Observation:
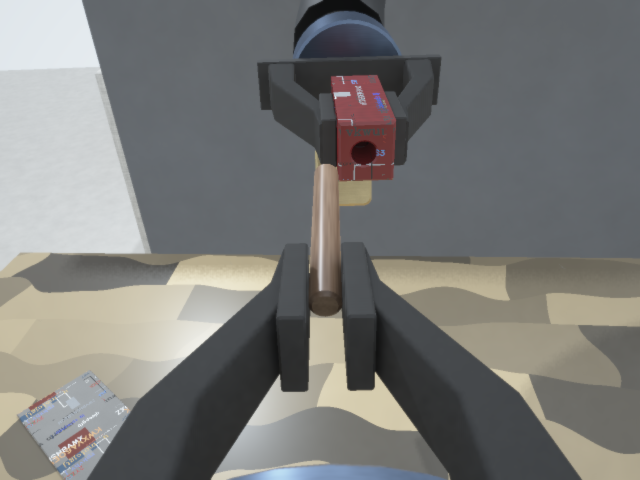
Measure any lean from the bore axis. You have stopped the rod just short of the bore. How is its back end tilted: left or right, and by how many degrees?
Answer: Left, 2°
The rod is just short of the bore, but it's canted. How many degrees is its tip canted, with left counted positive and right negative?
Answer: -2°
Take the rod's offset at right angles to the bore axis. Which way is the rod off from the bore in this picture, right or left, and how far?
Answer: Left, 14 mm
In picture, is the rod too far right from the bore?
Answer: No
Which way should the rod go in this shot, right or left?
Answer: It should go right.
